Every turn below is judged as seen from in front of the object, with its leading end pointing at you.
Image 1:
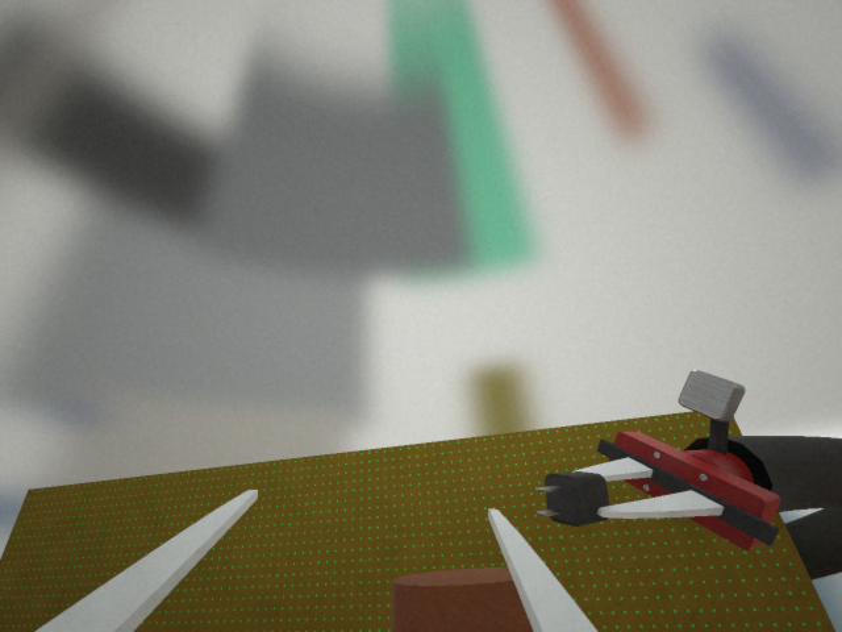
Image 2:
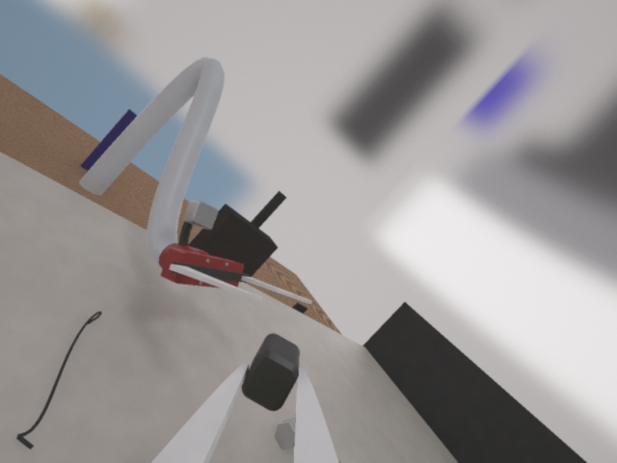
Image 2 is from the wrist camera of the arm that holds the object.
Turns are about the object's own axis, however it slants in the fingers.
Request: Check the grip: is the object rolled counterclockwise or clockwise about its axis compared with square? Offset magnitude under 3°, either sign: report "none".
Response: Counterclockwise
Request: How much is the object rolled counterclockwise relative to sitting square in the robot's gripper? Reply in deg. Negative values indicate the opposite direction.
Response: 25
